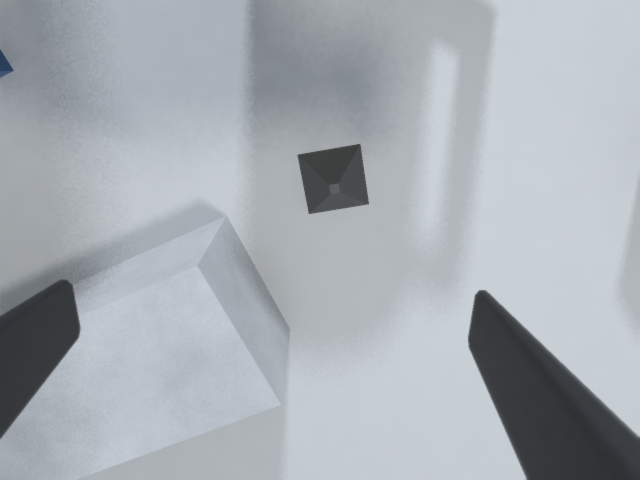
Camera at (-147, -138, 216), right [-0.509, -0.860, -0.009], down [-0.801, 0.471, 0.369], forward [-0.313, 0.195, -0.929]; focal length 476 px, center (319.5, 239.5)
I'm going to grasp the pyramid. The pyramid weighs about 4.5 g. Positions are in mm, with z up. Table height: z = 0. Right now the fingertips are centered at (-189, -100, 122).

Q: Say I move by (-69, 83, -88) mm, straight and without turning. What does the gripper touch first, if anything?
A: The box

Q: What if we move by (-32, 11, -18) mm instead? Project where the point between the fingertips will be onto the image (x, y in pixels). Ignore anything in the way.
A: (307, 379)

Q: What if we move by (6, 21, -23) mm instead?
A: (207, 287)

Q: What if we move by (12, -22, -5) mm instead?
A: (331, 217)

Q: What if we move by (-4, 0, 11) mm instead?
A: (279, 351)
